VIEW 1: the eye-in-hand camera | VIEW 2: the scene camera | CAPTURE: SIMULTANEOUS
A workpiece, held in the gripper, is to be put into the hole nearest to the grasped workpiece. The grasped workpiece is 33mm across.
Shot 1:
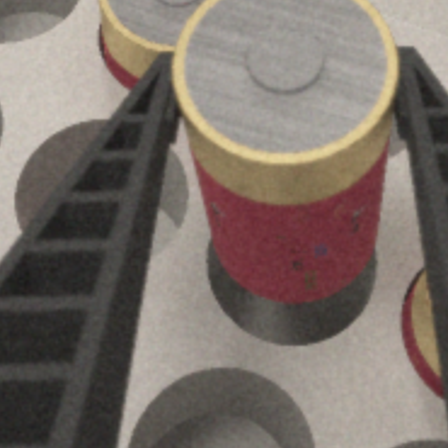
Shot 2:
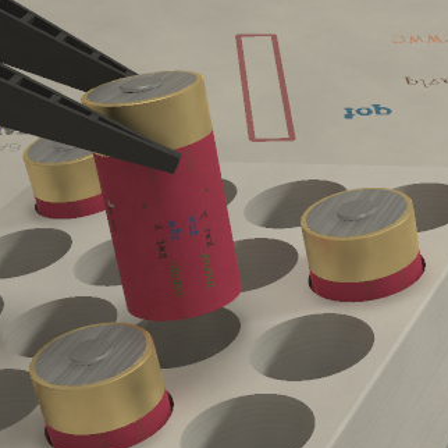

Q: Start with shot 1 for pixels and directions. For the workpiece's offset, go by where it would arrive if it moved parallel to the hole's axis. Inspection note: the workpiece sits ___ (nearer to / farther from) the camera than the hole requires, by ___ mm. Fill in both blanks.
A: Farther from, 3 mm

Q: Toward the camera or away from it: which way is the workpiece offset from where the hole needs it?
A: Away

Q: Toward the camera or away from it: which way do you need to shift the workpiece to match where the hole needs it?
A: Toward

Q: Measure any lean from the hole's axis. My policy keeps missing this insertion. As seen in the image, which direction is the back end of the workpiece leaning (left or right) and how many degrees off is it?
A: Left, 7 degrees

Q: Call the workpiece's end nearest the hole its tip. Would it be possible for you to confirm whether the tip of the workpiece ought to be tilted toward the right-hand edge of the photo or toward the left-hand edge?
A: It ought to be tilted toward the left-hand edge.

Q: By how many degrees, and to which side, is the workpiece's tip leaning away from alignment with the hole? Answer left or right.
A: 7 degrees, right

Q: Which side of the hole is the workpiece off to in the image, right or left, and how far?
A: Left, 2 mm

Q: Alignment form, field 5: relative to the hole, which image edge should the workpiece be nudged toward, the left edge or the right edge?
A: Right edge
